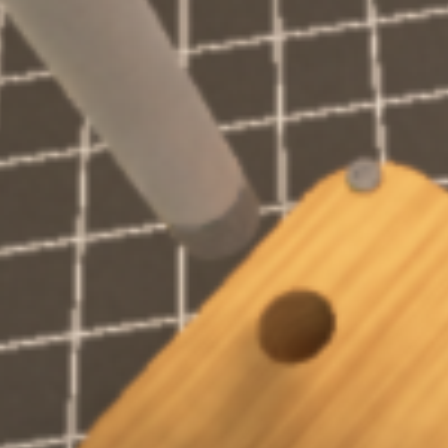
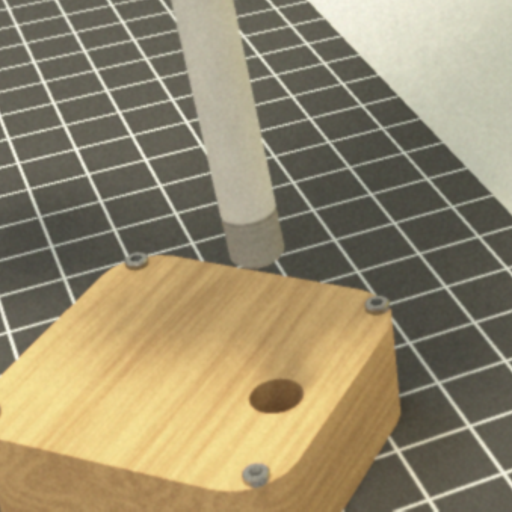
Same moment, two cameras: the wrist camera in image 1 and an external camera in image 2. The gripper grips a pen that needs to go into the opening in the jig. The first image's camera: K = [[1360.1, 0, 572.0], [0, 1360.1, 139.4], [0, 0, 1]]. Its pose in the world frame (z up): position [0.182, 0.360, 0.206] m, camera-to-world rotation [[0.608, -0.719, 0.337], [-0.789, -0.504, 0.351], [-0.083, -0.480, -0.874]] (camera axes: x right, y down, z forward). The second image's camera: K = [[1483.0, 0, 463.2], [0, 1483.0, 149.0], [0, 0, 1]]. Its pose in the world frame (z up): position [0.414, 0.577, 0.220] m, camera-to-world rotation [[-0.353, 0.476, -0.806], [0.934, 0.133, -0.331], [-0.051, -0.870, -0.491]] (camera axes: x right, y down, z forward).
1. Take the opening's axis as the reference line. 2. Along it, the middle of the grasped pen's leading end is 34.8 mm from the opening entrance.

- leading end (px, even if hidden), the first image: [218, 221]
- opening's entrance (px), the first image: [296, 326]
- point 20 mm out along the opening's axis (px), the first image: [256, 270]
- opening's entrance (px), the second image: [276, 396]
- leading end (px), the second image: [258, 256]
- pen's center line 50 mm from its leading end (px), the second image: [207, 22]
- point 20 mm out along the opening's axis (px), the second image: [265, 317]
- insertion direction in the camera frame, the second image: [0.05, 0.87, 0.49]
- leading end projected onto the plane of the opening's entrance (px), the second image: [278, 396]
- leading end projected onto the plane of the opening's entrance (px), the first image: [294, 325]
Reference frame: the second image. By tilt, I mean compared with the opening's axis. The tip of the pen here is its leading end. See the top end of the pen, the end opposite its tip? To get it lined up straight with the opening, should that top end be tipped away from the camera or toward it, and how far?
Toward the camera, 1.8 degrees.
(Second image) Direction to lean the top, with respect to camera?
Toward the camera.
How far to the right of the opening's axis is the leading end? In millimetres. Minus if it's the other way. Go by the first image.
-0.3
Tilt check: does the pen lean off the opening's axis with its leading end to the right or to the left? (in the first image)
left
